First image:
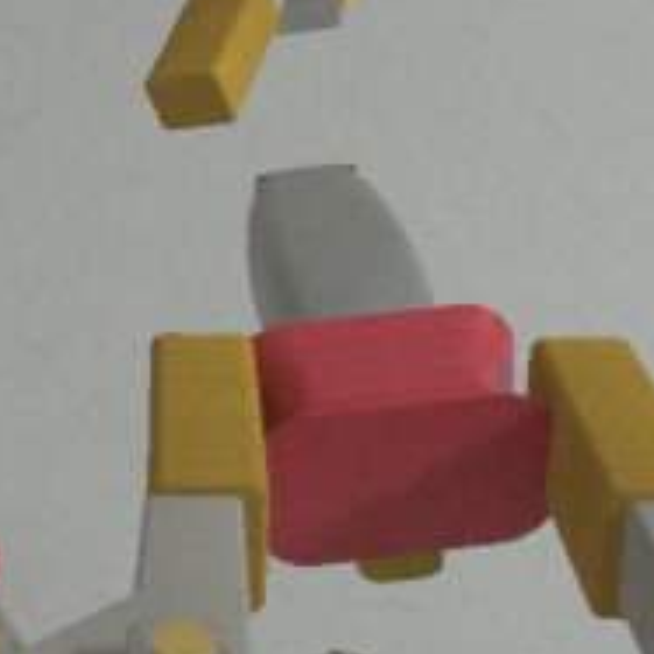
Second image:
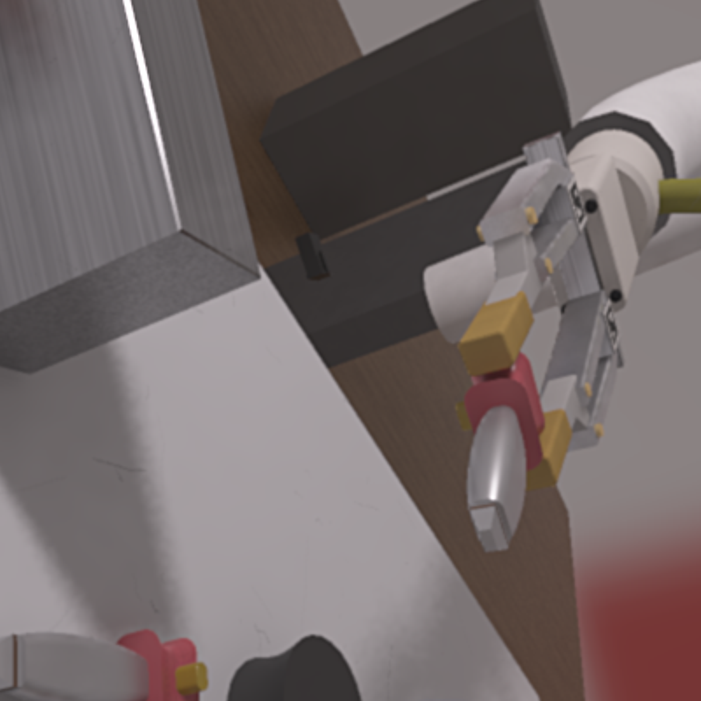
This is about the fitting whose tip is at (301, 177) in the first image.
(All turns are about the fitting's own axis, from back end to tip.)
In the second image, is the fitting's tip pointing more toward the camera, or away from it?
toward

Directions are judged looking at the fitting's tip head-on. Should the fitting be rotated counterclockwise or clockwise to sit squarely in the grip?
counterclockwise

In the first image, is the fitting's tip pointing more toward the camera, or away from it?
away
